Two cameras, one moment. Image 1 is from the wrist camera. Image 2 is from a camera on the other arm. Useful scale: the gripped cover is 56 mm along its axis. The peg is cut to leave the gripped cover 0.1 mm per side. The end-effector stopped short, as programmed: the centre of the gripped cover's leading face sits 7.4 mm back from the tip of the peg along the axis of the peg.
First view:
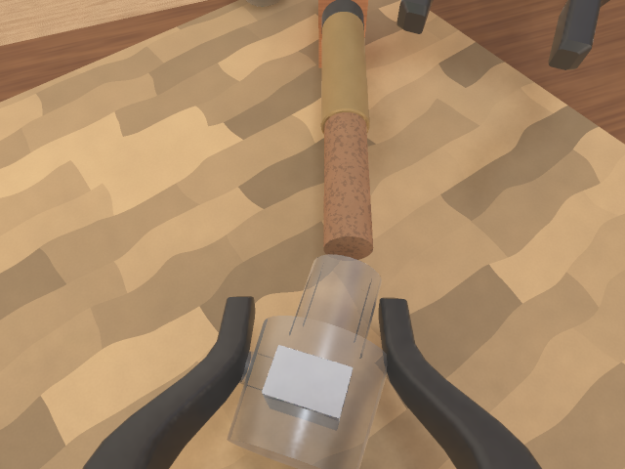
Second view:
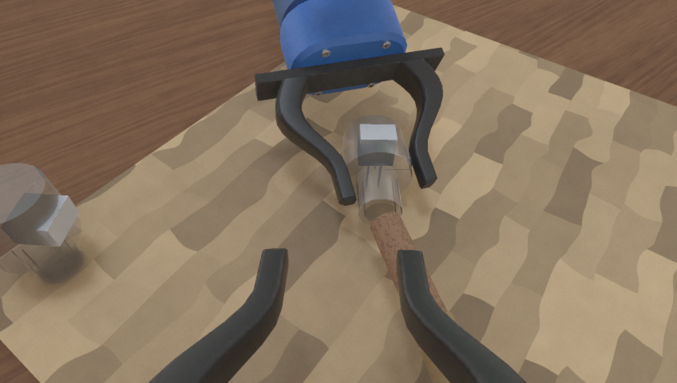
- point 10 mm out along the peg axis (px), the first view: [349, 277]
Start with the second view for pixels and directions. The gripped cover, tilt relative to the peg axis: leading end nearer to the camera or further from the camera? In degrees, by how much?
7° nearer
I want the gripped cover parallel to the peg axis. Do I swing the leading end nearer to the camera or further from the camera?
further
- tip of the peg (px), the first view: [348, 249]
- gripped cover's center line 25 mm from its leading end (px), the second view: [376, 176]
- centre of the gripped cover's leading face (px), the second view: [380, 213]
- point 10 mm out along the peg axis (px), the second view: [378, 207]
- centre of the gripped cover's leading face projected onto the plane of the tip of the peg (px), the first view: [346, 252]
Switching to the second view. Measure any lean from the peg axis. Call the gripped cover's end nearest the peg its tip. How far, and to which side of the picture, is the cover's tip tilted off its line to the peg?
15° to the left
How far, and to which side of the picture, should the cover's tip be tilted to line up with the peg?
15° to the right
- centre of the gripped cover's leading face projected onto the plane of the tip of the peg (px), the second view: [385, 224]
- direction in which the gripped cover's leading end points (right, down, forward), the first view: [0.30, -0.83, 0.48]
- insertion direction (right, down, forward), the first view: [0.02, -0.85, 0.52]
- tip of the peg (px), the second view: [385, 222]
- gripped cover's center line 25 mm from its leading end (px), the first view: [324, 347]
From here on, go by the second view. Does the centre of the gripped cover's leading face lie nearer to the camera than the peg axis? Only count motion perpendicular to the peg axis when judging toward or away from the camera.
no
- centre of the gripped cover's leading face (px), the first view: [347, 272]
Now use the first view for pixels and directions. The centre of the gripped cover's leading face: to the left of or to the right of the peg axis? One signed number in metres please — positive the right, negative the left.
-0.001
